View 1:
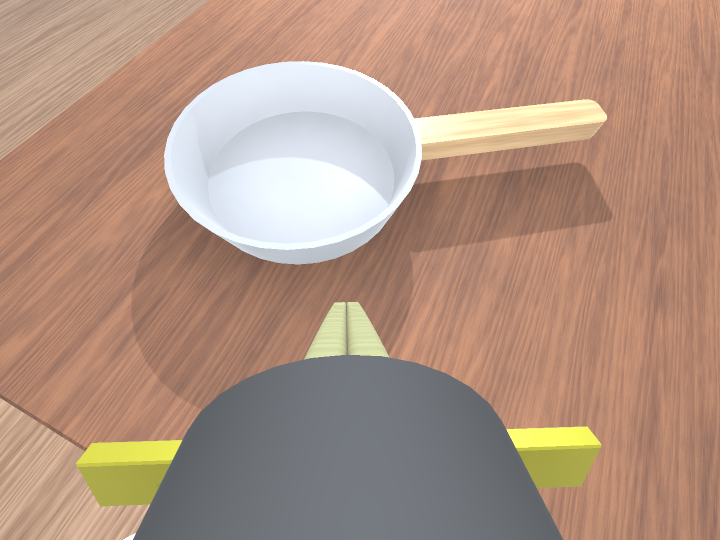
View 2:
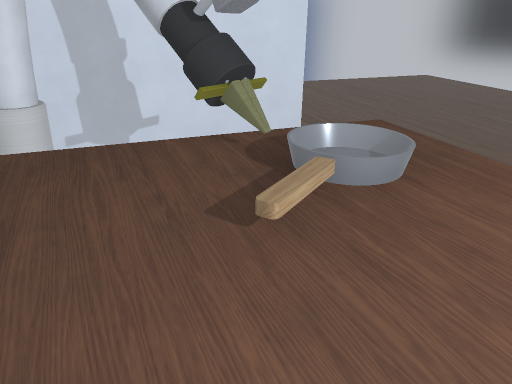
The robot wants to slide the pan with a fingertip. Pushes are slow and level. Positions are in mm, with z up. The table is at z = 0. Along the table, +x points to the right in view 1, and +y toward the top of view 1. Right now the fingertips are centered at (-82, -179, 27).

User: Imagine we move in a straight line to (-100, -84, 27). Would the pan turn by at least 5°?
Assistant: No.

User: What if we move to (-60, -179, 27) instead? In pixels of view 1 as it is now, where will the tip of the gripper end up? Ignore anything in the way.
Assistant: (394, 305)
